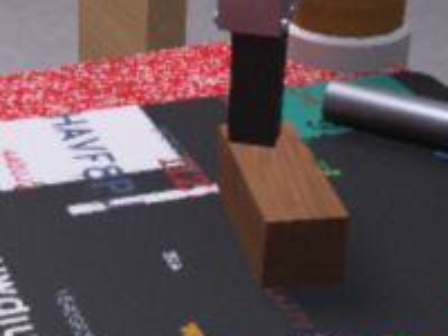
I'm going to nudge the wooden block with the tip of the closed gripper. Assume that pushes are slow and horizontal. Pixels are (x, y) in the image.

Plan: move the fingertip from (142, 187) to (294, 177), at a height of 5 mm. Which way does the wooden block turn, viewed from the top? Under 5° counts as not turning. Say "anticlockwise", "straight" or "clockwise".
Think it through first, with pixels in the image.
In the image, it goes mostly right.
The center of mass is at (277, 199). Projected to the push's height, it's at (275, 222).
The push's line passes above the center of mass.
Pushing right, above the center of mass, turns it clockwise.
Answer: clockwise
